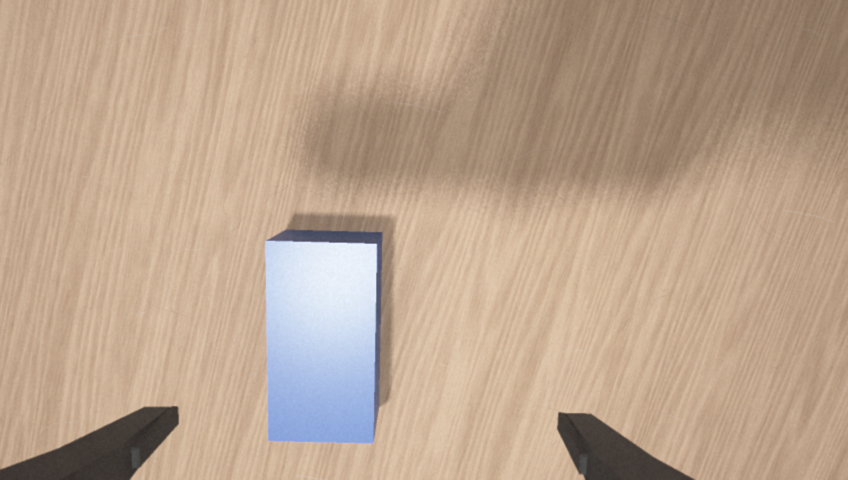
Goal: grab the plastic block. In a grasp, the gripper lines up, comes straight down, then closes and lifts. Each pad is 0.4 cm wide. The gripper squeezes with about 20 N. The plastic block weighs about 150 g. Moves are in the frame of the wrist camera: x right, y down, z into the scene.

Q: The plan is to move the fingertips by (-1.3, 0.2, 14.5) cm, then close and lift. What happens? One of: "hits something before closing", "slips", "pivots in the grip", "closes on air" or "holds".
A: hits something before closing

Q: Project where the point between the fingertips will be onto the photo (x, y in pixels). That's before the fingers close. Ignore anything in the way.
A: (371, 324)
